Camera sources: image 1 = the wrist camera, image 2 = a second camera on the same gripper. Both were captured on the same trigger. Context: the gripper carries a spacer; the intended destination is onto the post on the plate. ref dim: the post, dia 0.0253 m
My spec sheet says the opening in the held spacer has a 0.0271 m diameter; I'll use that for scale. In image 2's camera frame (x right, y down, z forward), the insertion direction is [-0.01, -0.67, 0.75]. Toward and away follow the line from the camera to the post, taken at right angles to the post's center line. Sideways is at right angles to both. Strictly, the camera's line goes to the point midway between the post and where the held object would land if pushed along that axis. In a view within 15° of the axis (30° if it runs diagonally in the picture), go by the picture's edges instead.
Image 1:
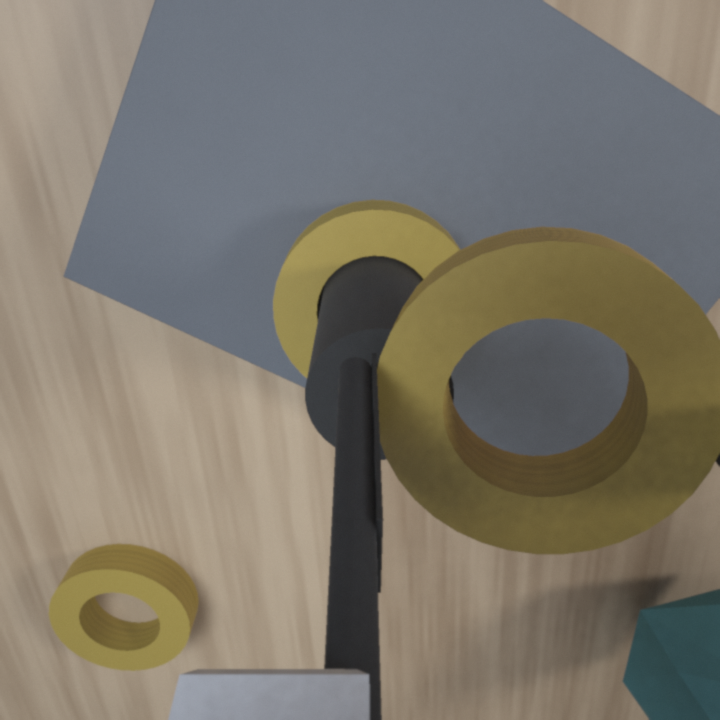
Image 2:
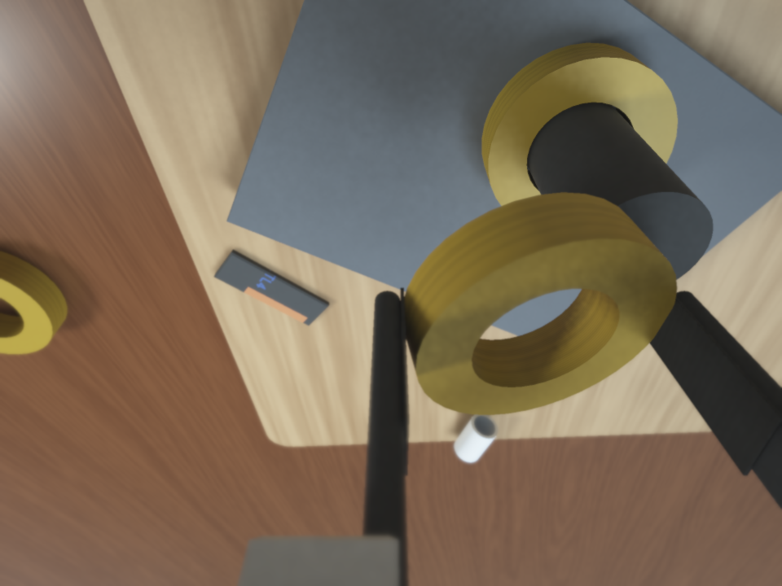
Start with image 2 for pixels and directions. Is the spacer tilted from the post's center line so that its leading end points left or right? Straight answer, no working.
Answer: Left

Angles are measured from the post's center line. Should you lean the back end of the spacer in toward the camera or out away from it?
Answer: toward

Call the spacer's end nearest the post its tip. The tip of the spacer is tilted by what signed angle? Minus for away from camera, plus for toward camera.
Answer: +9°

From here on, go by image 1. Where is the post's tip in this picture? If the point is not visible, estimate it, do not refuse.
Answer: (379, 397)

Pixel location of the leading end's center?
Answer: (535, 379)

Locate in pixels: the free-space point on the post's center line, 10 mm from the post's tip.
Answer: (380, 428)

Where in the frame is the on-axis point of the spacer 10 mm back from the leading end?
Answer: (540, 406)

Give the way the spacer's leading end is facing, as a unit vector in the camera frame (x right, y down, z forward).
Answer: [0.20, -0.35, 0.92]

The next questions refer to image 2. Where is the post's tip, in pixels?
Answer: (642, 249)

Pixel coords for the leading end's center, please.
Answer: (519, 294)

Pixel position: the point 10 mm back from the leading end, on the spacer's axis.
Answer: (540, 333)

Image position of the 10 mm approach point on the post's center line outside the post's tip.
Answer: (664, 282)

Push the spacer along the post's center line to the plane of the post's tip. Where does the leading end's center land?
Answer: (513, 275)

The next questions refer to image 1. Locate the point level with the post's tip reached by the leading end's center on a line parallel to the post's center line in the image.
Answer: (526, 363)

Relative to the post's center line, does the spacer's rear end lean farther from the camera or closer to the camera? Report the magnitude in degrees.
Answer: 7 degrees closer
